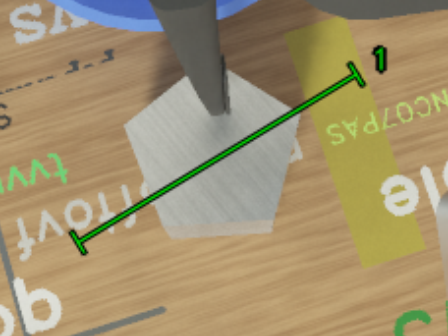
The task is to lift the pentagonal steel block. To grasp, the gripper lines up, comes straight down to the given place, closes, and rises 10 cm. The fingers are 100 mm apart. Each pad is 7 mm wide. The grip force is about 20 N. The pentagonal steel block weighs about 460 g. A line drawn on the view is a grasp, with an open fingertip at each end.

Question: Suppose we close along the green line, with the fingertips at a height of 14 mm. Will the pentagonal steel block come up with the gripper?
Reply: Yes
